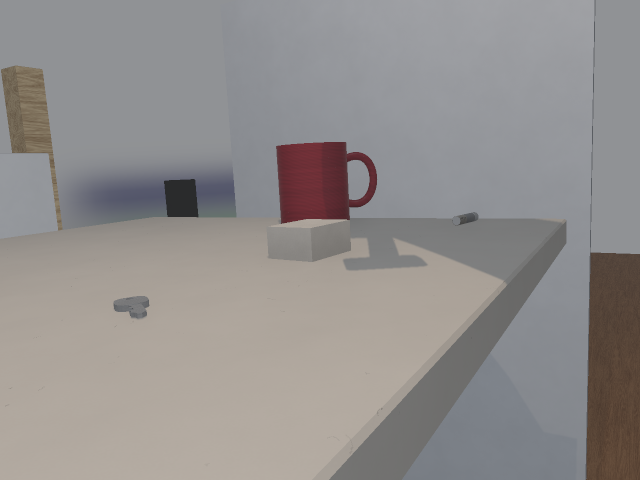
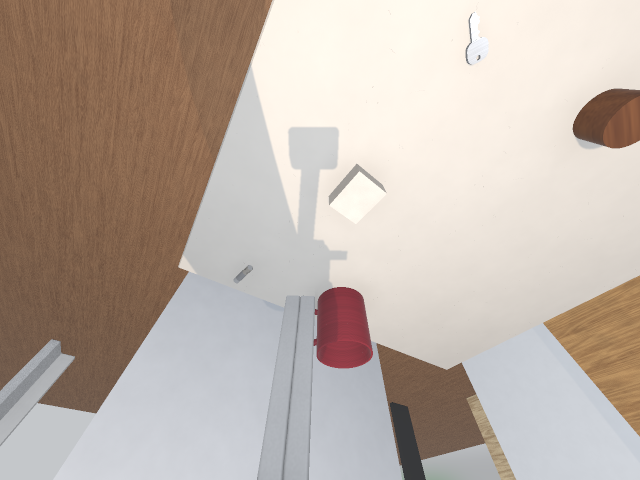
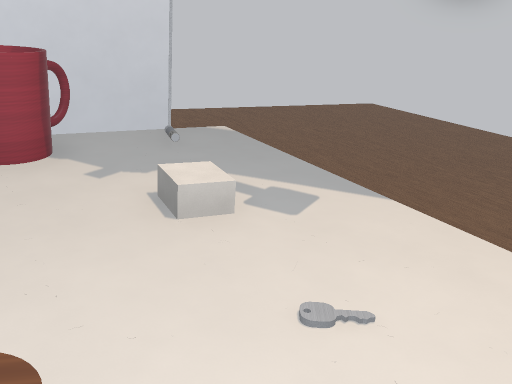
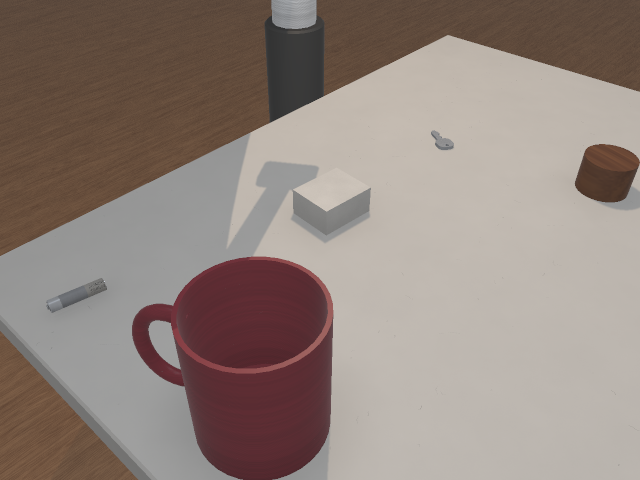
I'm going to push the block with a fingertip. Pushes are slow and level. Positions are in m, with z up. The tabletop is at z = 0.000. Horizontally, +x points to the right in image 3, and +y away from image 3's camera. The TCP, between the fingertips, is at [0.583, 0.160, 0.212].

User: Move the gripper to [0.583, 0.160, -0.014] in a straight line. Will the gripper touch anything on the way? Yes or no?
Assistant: Yes
